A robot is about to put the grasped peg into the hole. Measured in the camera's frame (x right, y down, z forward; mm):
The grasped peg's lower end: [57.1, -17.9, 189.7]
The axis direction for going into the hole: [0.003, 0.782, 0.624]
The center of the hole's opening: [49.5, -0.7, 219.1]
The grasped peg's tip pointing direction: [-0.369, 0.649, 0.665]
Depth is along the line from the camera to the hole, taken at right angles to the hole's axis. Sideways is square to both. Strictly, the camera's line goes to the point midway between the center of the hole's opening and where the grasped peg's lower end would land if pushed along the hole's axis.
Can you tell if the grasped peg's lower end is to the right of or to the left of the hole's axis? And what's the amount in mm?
11.1 mm right

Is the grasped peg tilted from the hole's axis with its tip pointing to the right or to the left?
left

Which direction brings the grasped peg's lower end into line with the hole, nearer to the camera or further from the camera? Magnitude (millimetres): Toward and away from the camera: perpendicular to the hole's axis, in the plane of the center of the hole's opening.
9.4 mm further
